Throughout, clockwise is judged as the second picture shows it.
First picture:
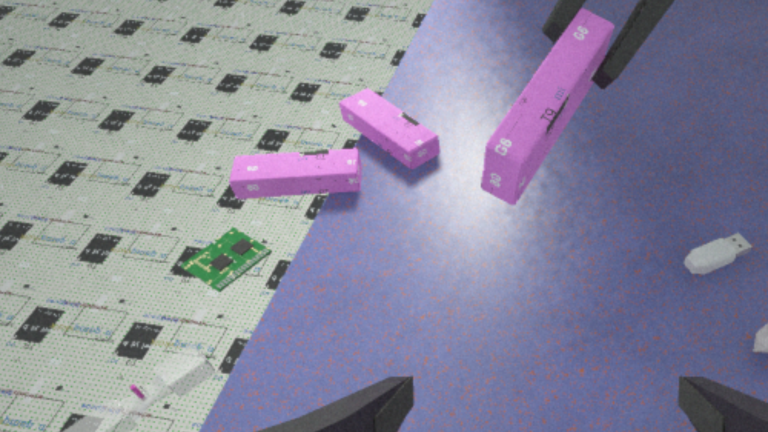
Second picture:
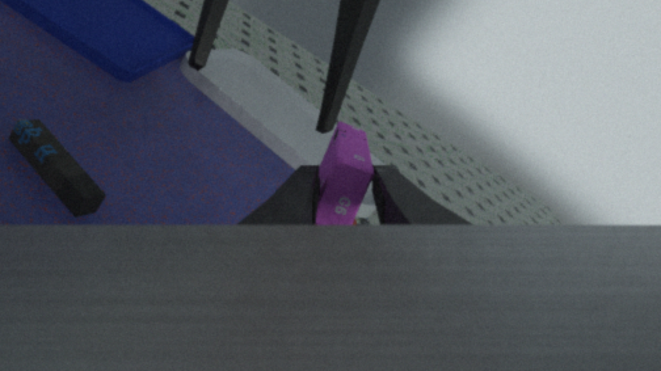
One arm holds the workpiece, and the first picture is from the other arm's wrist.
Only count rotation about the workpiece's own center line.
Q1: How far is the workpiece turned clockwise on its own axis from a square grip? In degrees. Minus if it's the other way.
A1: +22
